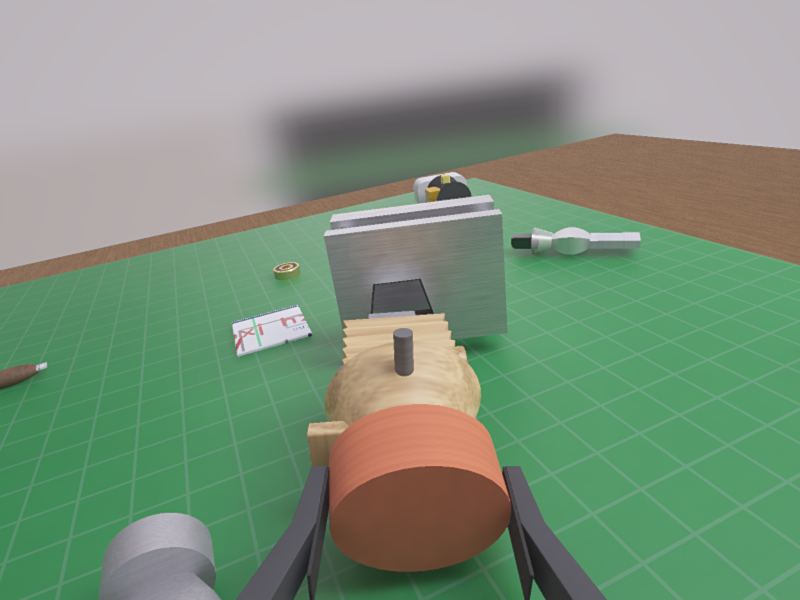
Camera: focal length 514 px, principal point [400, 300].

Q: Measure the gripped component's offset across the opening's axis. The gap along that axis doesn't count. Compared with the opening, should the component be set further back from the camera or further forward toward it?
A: Further forward
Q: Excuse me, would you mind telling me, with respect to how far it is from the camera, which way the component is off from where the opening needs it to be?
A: Too far from the camera
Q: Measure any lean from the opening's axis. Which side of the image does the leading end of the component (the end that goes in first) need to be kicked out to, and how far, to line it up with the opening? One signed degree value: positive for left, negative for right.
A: -5°
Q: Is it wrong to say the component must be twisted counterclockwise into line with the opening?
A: No
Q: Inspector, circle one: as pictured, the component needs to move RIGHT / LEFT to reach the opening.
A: Right
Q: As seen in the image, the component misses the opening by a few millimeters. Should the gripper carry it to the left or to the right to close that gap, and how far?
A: To the right, 3.1 mm
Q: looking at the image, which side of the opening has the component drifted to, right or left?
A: left
